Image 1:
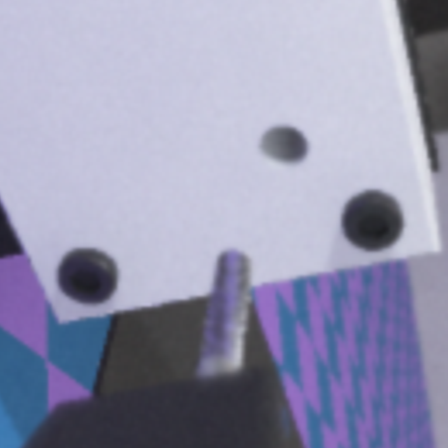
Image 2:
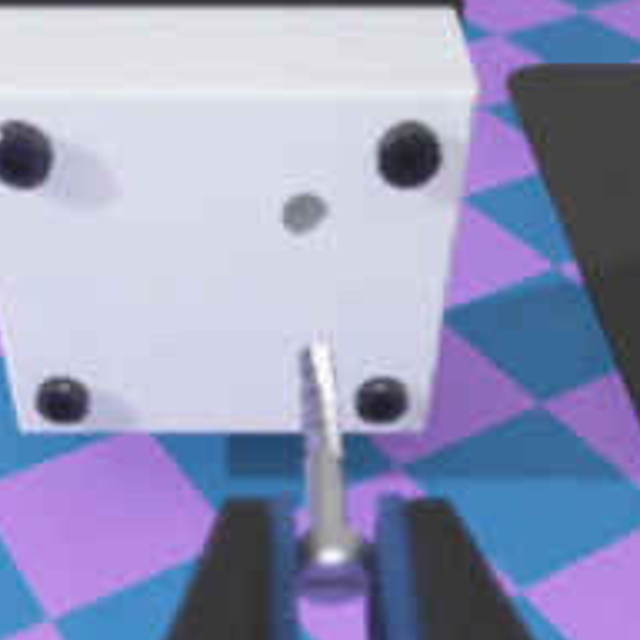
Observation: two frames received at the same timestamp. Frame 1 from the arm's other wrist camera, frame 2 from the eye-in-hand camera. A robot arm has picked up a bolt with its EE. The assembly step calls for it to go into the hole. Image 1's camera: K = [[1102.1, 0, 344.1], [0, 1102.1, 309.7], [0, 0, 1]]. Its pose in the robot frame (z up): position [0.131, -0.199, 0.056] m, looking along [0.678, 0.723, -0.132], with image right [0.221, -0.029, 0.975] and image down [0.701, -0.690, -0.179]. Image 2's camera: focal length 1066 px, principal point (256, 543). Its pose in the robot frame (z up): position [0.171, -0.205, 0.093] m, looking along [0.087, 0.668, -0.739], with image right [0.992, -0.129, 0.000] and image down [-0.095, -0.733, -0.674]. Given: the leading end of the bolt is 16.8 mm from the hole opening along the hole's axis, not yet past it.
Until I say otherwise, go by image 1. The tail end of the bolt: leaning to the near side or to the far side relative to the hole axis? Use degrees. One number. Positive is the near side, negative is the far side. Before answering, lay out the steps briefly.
Tip at (235, 263)
10 mm back along its center line: (222, 344)
If it were straight, that would be at (224, 342)
The difference has a component of 2.0 px to the far side
At about 11.06 px/mm, that's 2.0 / 11.06 = 0.2 mm
Its tail end leans asin(0.2 / 10) = 1° that way, so its tip points to the near side
So: -1
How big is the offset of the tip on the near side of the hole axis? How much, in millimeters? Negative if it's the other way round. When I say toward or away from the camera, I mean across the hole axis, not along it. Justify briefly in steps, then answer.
Image 1: tip at (235, 263), hole at (283, 147)
Image 2: tip at (315, 355), hole at (305, 215)
Let g be the gap along the axis, d the offset away from image 1's camera, and s the offset to the right in image 1
s ≈ -2.9 mm
In image 1 it looks 9.3 mm out along the axis: 0.47 g + 0.88 d + 0.03 s = 9.3
In image 2 it looks 0.2 mm across the axis (right is positive): 0.9 d + 0.44 s = 0.2
Solving: g = 16.9 mm, d = 1.6 mm
So: -1.6
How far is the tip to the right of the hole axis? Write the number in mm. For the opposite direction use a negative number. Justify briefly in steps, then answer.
Tip at (235, 263), hole at (283, 147)
Gap along the axis ≈ 16.8 mm
Pushed straight in, it lands at (250, 159)
Its miss has a component of 32.0 px left
Scale that way ≈ 11.16 px/mm
Offset = 32.0 / 11.16 = 2.9 mm
So: -2.9
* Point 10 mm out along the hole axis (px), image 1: (278, 205)
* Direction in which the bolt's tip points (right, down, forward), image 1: [0.01, -0.61, 0.79]
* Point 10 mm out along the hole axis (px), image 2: (308, 276)
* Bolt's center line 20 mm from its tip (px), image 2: (329, 530)
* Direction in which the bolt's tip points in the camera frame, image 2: [-0.01, -0.75, 0.66]
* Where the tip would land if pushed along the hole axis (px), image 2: (308, 246)
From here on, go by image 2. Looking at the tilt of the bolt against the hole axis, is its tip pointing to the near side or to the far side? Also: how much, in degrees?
Near side, 1°
